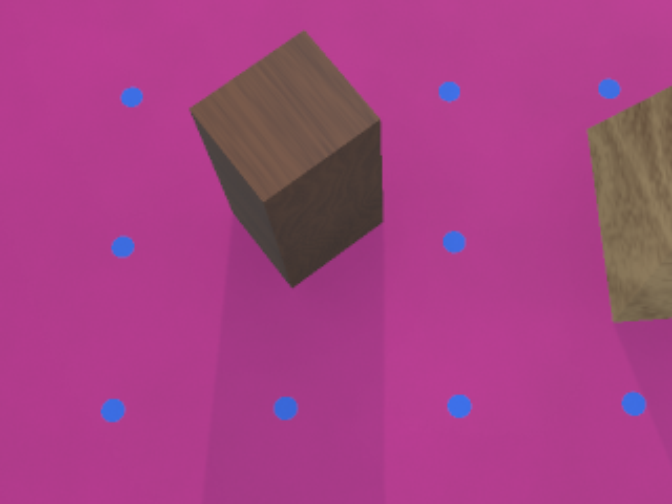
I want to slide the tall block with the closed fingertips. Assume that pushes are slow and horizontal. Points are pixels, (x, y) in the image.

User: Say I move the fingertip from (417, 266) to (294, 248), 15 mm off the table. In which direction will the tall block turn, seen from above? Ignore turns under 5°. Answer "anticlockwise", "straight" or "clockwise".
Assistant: clockwise
